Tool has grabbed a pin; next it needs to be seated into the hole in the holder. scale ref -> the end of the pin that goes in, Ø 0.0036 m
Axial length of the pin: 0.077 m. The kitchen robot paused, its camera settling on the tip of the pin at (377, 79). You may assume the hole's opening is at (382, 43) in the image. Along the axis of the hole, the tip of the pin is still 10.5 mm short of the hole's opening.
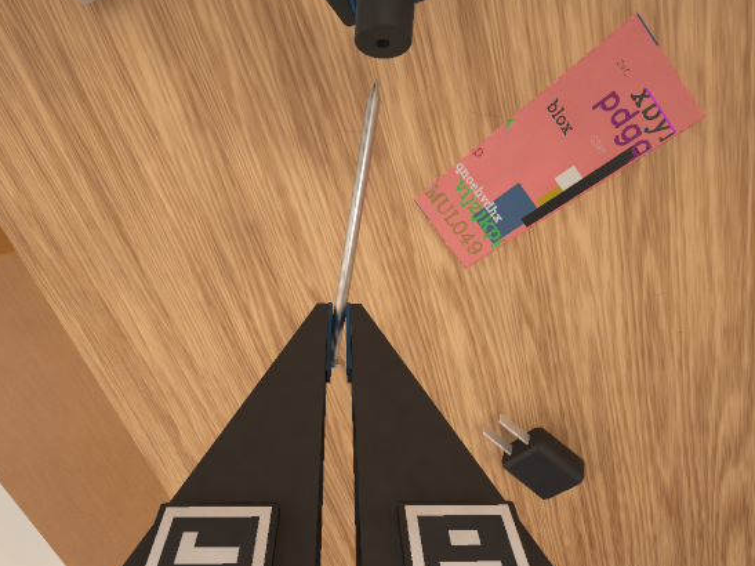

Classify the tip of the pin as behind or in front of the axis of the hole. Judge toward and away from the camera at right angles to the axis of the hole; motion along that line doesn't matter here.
in front
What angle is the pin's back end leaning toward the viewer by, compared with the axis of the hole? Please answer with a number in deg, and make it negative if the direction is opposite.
-4
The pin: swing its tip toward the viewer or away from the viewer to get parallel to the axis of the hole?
away
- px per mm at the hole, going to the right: 3.8
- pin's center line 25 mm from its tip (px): (360, 180)
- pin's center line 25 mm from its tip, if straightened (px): (369, 179)
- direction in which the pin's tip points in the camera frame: [0.16, -0.97, -0.19]
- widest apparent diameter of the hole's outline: 15 px
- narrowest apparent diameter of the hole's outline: 9 px
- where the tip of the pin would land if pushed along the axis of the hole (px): (380, 35)
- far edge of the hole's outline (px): (382, 48)
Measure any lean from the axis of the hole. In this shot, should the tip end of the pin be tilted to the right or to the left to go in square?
It should be tilted to the left.
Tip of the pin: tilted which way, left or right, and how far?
5° to the right
